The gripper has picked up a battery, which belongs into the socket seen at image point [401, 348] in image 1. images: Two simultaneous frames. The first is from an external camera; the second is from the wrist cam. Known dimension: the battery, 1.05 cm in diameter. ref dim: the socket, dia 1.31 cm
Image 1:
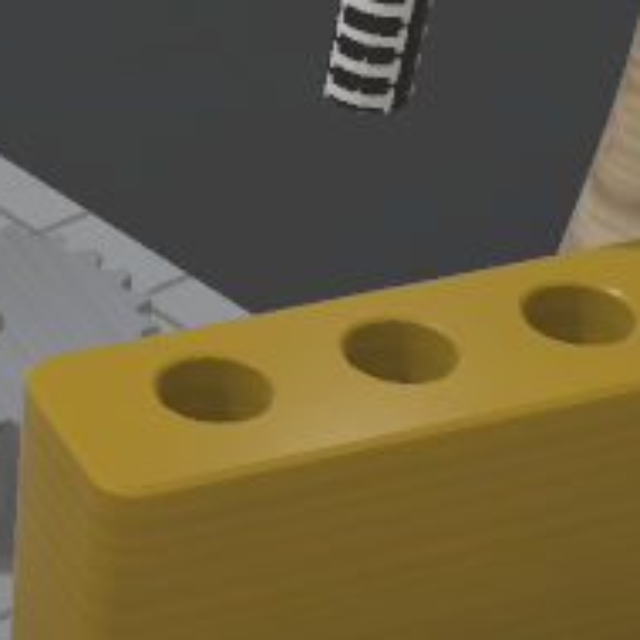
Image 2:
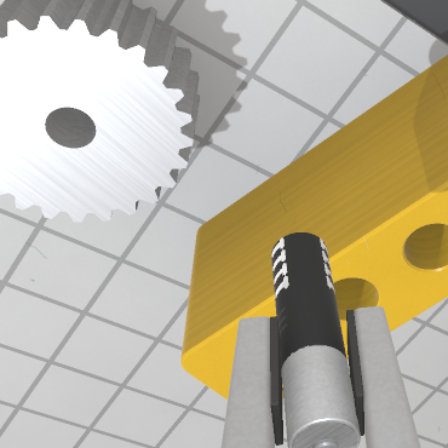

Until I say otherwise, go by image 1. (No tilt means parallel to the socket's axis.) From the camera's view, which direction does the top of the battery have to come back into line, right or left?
Left
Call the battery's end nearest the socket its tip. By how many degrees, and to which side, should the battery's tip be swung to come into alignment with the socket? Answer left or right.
3.0 degrees, right
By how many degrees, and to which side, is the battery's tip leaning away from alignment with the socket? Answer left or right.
3.0 degrees, left
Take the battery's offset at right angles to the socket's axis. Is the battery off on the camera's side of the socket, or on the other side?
the other side
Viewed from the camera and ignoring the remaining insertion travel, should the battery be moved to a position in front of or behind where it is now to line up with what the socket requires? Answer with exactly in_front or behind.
in_front
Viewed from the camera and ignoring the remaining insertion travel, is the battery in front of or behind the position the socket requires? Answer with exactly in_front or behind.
behind
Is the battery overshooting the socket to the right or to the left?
left
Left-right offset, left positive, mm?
8.6 mm
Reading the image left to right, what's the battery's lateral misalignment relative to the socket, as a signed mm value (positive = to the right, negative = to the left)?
-8.6 mm
